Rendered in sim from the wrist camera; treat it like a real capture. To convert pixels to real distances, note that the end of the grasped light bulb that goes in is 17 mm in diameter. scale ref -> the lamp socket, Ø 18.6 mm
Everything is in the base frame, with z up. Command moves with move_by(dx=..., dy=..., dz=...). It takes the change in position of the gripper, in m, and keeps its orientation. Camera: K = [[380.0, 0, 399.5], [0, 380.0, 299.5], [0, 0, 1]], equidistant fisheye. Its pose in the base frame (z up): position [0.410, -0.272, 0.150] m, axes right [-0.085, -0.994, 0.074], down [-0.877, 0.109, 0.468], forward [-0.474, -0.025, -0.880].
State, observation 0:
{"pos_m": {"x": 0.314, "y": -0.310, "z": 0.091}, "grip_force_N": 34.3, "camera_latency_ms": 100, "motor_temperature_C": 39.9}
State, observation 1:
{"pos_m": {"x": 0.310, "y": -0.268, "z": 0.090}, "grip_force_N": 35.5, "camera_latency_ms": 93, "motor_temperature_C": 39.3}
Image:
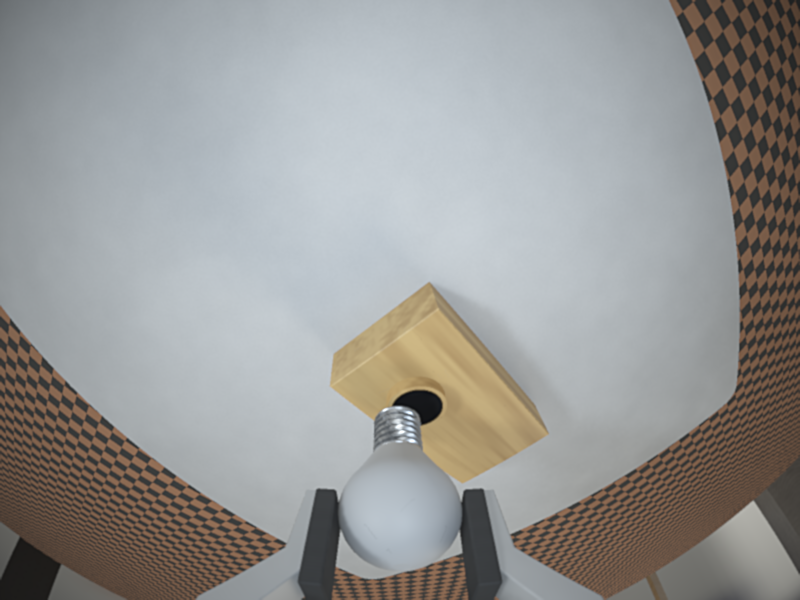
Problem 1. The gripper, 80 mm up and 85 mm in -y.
move_by(dx=0.000, dy=-0.085, dz=0.080)
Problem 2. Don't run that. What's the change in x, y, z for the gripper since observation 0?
{"x": -0.004, "y": 0.042, "z": -0.001}
